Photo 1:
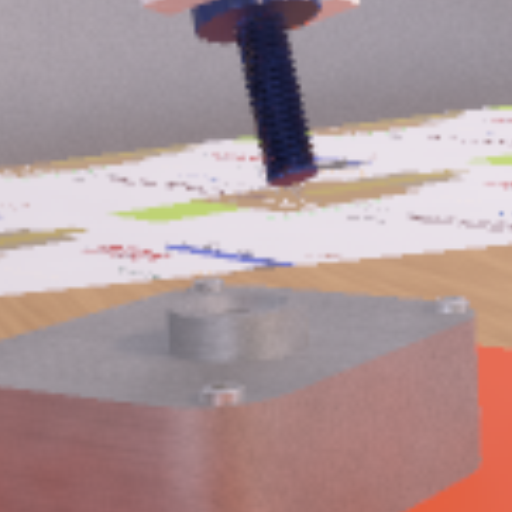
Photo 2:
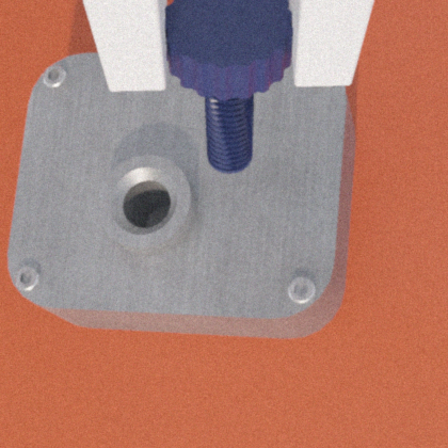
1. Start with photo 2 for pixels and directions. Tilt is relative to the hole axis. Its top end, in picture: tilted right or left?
right
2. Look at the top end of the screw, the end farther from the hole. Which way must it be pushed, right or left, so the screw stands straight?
Left
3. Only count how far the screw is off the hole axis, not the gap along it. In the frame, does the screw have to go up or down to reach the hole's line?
It has to go down in the frame.
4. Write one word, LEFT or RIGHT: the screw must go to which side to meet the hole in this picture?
LEFT
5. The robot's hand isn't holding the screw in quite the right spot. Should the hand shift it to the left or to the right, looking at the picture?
It should shift it to the left.
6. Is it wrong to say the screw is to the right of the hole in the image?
No
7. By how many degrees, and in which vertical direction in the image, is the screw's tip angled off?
18.3° down
